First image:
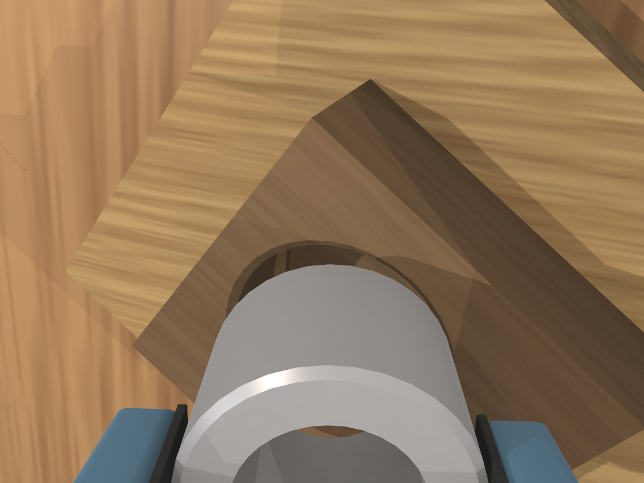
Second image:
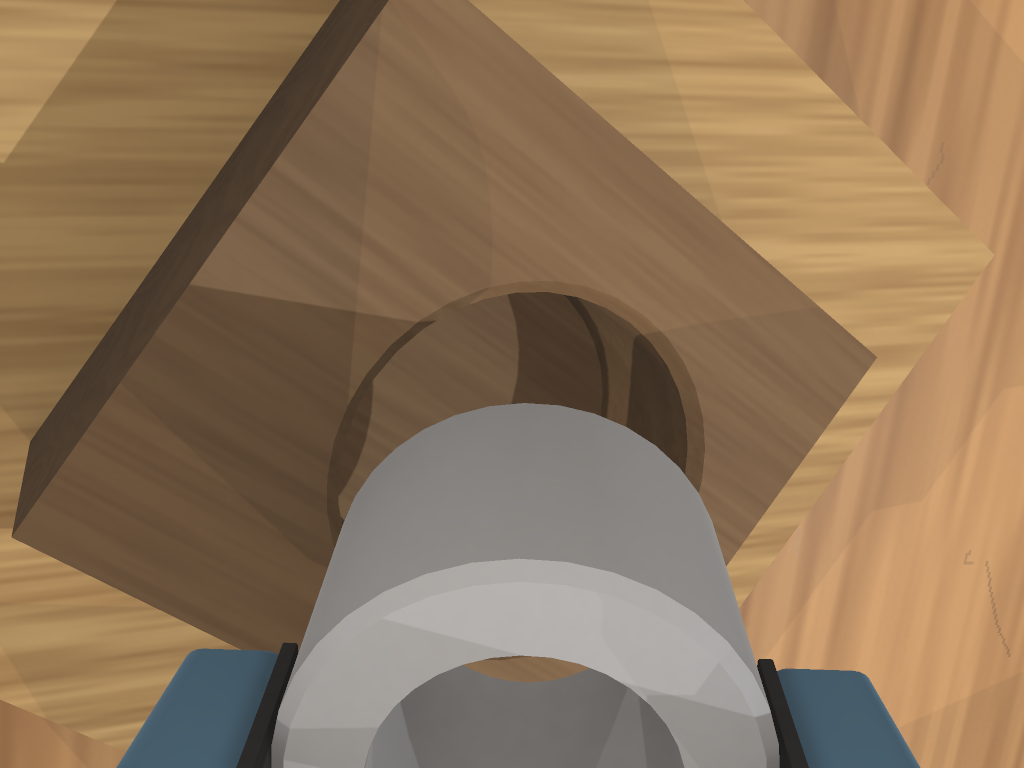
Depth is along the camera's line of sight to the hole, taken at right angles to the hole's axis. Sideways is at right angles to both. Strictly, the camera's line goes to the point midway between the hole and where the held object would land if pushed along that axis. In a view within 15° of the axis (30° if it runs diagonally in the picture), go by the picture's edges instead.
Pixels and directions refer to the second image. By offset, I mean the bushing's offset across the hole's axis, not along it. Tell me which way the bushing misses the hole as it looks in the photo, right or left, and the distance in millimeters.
Left, 4.1 millimeters
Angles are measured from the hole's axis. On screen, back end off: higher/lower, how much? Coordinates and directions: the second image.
Lower, 5°
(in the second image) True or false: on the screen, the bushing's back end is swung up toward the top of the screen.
False
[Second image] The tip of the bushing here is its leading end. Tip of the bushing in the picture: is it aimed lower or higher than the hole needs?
higher
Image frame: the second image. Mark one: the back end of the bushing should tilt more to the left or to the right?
right
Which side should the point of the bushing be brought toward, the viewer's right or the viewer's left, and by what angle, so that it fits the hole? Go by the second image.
The viewer's left, 21°
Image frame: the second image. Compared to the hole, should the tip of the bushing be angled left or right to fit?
Left.
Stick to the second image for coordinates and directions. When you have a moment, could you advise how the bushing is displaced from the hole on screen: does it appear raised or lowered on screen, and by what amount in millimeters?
Lowered, 4.7 mm
